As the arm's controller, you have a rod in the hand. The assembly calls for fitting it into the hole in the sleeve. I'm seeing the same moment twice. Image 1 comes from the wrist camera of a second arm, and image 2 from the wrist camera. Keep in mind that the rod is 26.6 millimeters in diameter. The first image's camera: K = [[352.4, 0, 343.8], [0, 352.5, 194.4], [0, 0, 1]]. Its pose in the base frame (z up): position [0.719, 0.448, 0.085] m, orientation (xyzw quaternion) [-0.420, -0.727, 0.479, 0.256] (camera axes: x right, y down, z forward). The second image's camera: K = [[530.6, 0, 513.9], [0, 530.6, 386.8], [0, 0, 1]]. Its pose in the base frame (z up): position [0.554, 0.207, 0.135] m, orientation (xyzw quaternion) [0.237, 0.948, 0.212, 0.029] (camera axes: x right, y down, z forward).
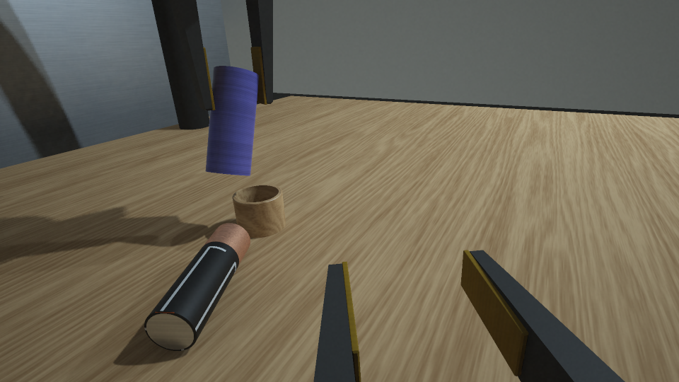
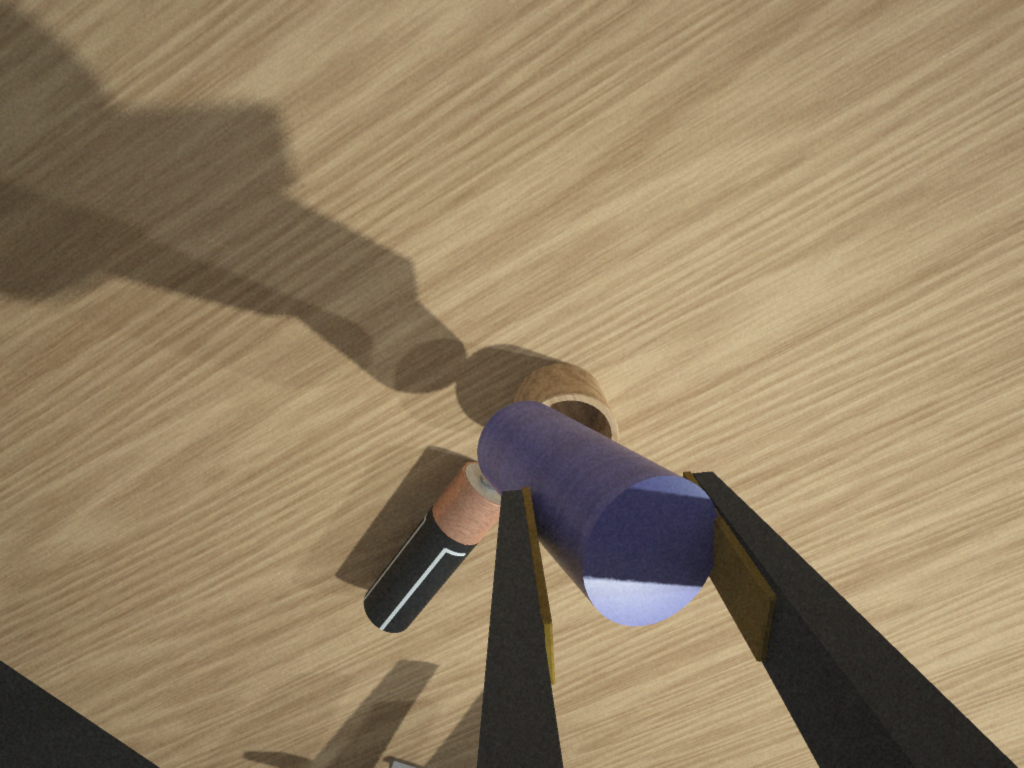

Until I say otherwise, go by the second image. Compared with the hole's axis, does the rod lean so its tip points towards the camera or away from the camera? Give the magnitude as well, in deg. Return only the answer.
10 degrees away

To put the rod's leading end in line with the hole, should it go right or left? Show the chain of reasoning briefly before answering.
Tip at [523, 448], hole at [568, 440]
Gap along the axis ≈ 15.0 mm
Pushed straight in, it lands at [520, 422]
Its miss has a component of 42.8 px left
Scale that way ≈ 3.3 px/mm
Offset = 42.8 / 3.3 = 13.0 mm
Answer: Right

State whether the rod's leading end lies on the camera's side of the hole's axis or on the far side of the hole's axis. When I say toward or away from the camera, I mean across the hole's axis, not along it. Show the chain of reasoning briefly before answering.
The second image: tip at [523, 448], hole at [568, 440]
The first image: tip at [228, 173], hole at [257, 193]
Let g be the gap along the axis, d the offset away from the second image's camera, and s the offset to the right in the second image
s ≈ -13.0 mm
In the second image it looks -0.9 mm out along the axis: 0.52 g + 0.85 d + 0.06 s = -0.9
In the first image it looks 14.7 mm out along the axis: 0.92 g - 0.35 d + 0.17 s = 14.7
Solving: g = 14.9 mm, d = -9.2 mm
Answer: Camera's side

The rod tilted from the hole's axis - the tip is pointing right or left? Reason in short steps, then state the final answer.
Tip at [523, 448]
50 mm back along its center line: [618, 523]
If it were straight, that would be at [540, 585]
The difference has a component of 88.5 px right
At about 5.33 px/mm, that's 88.5 / 5.33 = 16.6 mm
Its rear end leans asin(16.6 / 50) = 19° that way, so its tip points left
Answer: Left
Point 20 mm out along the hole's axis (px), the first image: [253, 164]
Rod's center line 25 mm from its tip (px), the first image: [231, 133]
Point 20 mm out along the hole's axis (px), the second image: [578, 477]
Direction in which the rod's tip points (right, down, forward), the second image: [-0.34, -0.18, 0.93]
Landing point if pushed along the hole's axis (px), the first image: [232, 195]
